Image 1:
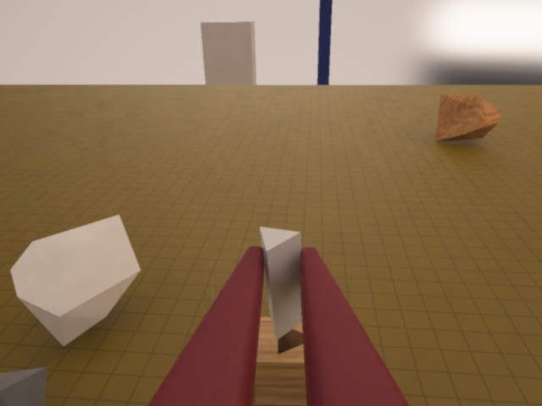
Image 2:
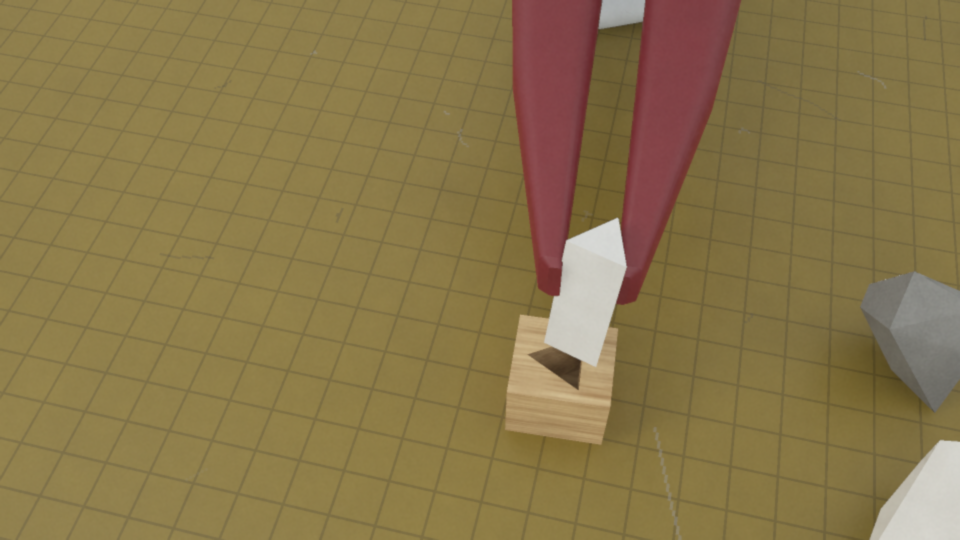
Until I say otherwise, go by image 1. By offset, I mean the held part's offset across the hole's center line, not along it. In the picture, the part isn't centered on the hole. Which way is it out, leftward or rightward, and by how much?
Leftward, 2.3 mm

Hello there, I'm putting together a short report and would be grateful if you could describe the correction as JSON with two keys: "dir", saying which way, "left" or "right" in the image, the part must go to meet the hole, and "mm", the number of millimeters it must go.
{"dir": "right", "mm": 2.3}

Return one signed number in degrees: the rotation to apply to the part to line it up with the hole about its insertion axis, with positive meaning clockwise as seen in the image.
11

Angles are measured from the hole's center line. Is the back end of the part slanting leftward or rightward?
It slants leftward.

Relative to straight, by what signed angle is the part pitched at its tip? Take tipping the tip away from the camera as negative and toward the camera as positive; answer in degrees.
-5°

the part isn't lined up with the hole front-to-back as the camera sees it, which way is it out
forward, toward the camera
